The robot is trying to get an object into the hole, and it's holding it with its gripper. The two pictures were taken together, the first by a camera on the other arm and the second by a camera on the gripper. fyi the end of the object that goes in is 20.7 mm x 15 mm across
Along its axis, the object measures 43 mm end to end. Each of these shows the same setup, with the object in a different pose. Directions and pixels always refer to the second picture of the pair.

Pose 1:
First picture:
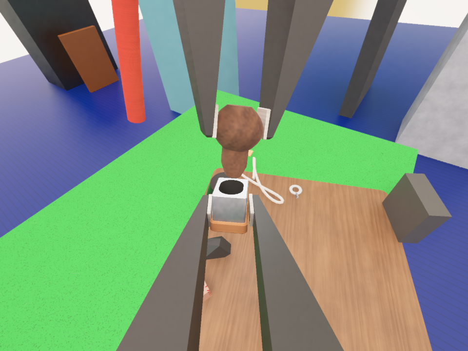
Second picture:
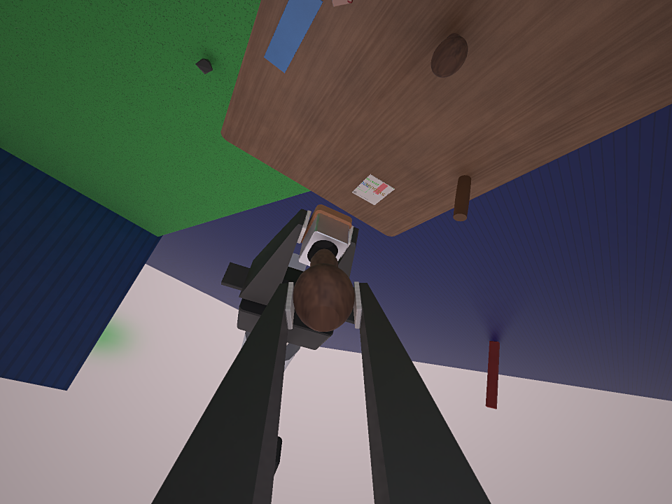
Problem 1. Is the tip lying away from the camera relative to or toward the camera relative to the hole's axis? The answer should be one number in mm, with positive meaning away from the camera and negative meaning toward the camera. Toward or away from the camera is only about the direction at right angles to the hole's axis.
-3.5
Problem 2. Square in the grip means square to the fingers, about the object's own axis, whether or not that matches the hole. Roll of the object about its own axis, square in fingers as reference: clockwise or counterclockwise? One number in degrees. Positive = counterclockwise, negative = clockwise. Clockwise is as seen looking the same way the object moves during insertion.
0.0
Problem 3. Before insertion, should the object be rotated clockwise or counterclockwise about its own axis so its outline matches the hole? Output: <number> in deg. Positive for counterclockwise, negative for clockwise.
-24.9
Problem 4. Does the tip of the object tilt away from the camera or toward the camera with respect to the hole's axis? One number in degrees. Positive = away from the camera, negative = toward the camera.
+2.9

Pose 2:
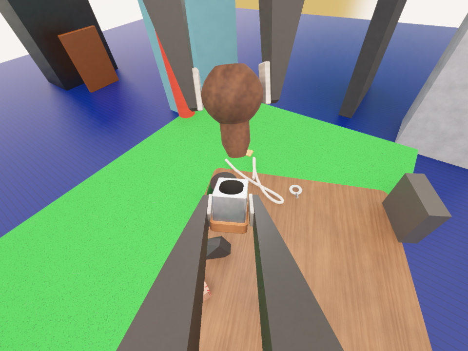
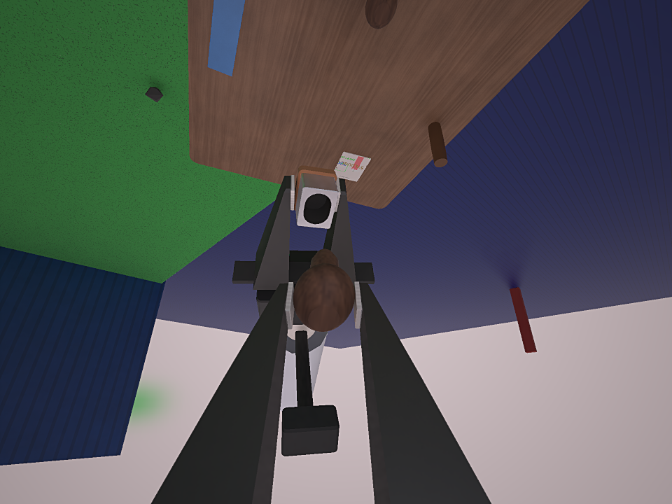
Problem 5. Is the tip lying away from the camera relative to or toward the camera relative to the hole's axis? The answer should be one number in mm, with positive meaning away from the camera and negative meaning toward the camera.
+14.9
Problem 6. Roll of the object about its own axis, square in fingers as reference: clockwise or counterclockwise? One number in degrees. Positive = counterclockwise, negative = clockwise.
-7.5
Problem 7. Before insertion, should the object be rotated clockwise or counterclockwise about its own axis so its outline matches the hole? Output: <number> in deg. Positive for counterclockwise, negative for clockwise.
-4.1
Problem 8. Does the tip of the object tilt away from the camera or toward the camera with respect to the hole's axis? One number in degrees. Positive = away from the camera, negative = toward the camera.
+2.1
